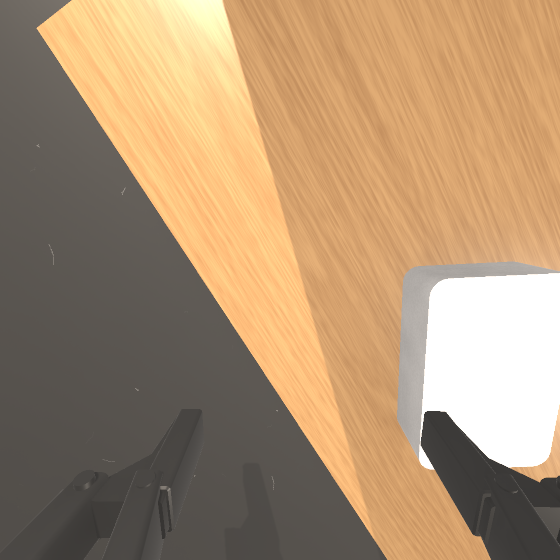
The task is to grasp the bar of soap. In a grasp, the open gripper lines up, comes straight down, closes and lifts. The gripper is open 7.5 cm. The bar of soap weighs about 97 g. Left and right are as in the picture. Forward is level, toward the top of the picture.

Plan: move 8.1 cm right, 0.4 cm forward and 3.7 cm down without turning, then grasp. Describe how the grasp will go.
It's held firmly, and lifts cleanly.
